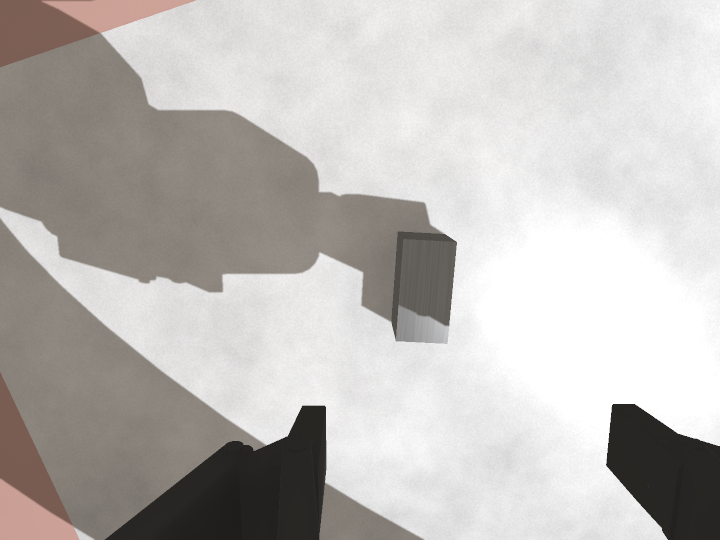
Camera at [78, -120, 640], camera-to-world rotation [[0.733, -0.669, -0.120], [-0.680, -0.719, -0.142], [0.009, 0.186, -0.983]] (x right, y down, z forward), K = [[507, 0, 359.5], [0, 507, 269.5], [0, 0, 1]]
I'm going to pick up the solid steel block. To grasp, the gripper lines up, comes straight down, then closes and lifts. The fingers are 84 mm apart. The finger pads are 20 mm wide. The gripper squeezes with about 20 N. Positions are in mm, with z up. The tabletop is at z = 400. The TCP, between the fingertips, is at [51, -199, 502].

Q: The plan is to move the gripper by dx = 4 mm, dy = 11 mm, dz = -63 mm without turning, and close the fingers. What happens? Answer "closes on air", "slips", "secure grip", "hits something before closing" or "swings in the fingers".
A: closes on air

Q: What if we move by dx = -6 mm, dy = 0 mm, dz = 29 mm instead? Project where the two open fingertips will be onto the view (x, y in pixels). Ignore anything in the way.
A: [300, 513] and [646, 511]
